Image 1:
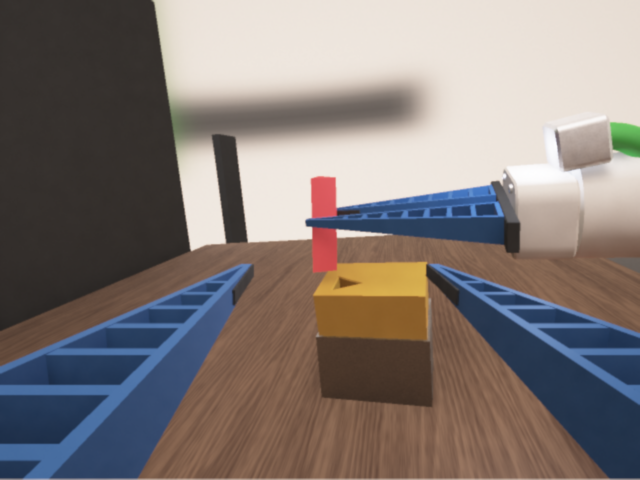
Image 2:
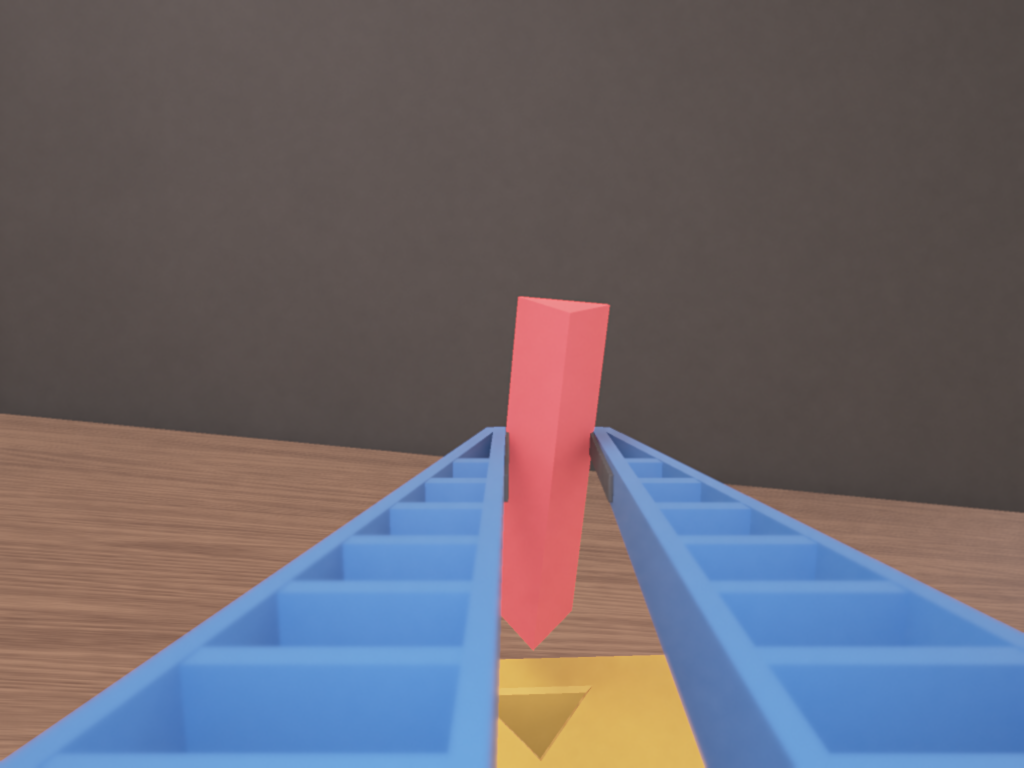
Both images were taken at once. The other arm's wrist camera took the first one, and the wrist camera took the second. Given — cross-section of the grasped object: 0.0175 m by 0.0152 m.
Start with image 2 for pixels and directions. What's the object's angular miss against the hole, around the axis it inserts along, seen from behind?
2.9 degrees clockwise
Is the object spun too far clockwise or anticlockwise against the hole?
clockwise
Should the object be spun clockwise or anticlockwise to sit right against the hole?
anticlockwise
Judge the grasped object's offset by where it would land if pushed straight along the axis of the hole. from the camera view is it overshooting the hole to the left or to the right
to the left
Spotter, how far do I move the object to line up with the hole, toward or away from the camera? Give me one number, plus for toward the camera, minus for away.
+14 mm
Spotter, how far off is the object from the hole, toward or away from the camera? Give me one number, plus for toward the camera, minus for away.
-14 mm
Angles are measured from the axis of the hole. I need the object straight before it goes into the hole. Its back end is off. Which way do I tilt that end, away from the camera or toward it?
Away from the camera.
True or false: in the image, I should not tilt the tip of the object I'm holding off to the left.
True
